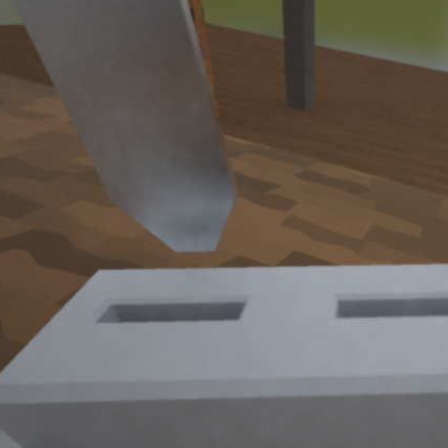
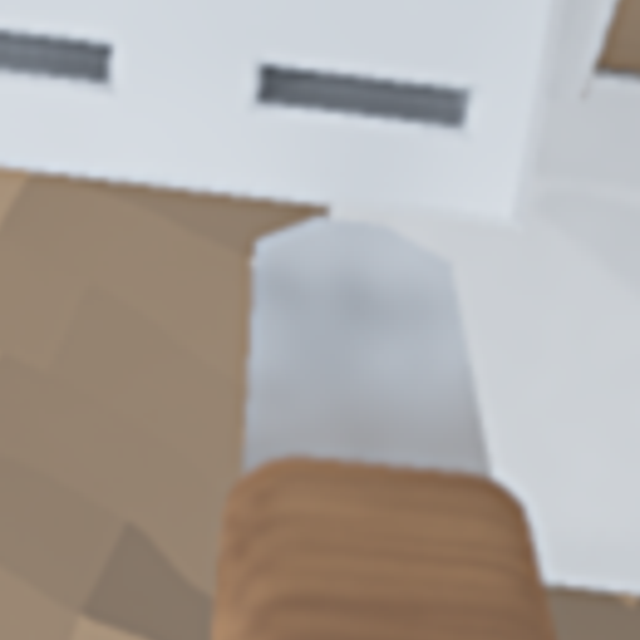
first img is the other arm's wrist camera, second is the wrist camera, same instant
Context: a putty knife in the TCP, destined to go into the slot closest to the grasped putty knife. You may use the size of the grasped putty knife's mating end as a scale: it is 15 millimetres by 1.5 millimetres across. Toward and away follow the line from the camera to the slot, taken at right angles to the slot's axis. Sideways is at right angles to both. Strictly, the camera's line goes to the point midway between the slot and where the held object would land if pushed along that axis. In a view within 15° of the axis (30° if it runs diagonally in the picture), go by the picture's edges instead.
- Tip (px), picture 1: x=196, y=249
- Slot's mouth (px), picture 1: x=171, y=308
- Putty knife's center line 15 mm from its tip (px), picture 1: x=155, y=142
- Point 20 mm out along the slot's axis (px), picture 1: x=92, y=145
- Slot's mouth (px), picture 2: x=363, y=98
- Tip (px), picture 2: x=350, y=225
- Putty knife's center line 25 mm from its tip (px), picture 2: x=359, y=351
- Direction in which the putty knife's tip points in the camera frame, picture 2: [-0.04, -0.54, 0.84]
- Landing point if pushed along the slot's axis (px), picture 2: x=350, y=217
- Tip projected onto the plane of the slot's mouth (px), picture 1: x=200, y=261

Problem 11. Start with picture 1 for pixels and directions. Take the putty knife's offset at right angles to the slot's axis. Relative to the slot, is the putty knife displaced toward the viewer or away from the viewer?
Away from the viewer

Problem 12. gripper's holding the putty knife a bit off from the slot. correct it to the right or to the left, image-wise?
to the left

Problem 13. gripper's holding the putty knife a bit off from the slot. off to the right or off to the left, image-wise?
to the right
